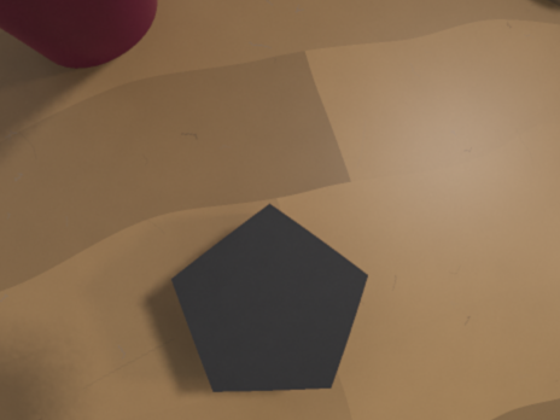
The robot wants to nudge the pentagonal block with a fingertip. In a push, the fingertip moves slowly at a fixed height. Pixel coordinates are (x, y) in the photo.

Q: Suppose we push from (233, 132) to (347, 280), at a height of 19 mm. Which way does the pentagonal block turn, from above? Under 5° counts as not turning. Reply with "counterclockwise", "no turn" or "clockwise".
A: clockwise
